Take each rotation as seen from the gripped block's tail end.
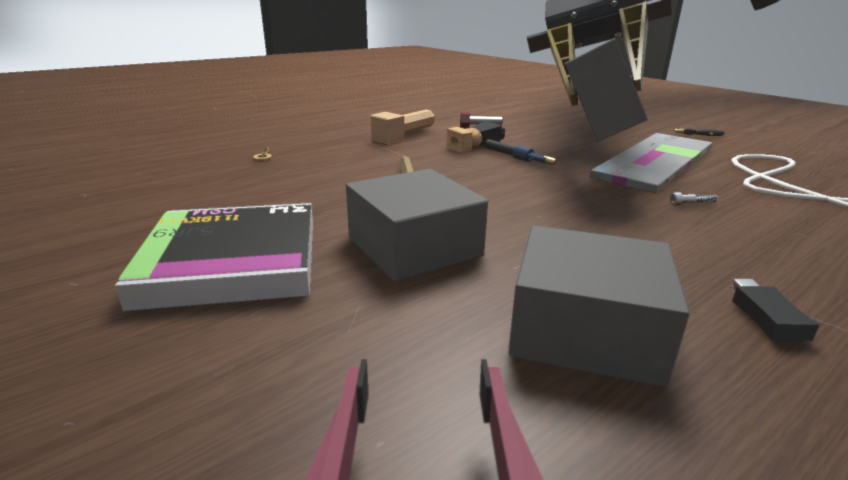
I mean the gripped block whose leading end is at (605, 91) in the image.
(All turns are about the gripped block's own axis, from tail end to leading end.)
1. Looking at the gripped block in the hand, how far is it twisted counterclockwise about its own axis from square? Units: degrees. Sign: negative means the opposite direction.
-13

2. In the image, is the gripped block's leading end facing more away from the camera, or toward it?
Toward
